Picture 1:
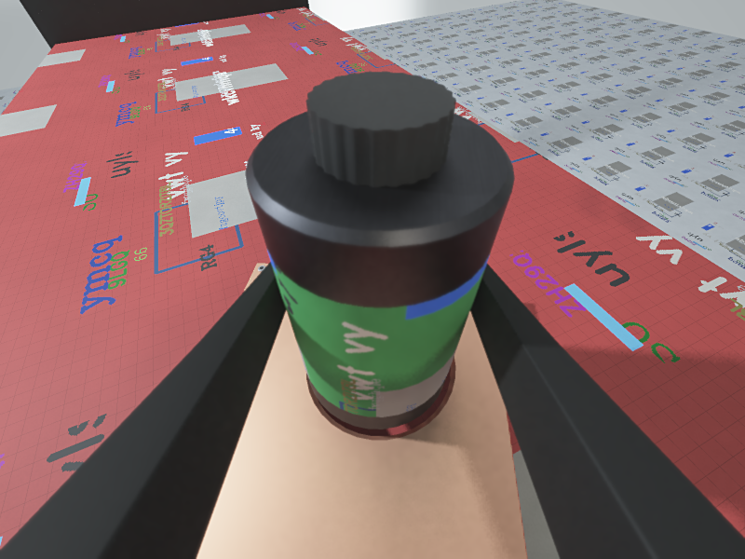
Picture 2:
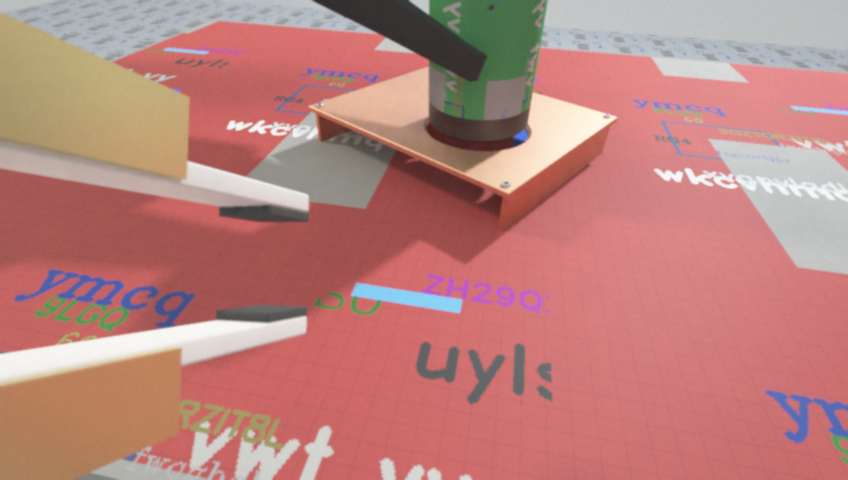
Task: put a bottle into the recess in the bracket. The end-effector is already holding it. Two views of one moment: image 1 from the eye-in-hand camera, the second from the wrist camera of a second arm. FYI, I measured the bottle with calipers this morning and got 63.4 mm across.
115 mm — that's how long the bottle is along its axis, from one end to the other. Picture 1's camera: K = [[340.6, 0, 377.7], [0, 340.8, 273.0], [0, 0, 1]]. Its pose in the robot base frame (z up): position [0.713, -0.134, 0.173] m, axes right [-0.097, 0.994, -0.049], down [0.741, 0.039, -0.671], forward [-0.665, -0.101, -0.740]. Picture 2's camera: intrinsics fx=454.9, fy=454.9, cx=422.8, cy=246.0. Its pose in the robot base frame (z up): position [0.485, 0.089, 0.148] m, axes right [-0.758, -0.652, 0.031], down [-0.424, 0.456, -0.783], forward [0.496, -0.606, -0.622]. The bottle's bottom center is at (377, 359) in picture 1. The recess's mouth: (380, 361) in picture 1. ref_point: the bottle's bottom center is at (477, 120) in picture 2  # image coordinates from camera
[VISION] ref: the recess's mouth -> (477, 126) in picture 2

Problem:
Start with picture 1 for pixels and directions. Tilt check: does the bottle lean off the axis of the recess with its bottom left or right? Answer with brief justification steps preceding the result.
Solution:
Bottom at (377, 359)
50 mm back along its center line: (378, 290)
If it were straight, that would be at (369, 290)
The difference has a component of 8.3 px right
At about 2.83 px/mm, that's 8.3 / 2.83 = 2.9 mm
Its tail end leans asin(2.9 / 50) = 3° that way, so its bottom points left
Final answer: Left
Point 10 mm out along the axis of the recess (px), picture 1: (379, 350)
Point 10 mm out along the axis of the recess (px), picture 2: (478, 111)
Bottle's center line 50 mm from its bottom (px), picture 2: (484, 38)
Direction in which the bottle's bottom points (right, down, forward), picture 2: [0.00, 0.75, 0.66]
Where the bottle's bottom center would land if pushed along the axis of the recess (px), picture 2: (477, 125)
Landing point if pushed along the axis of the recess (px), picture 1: (377, 362)
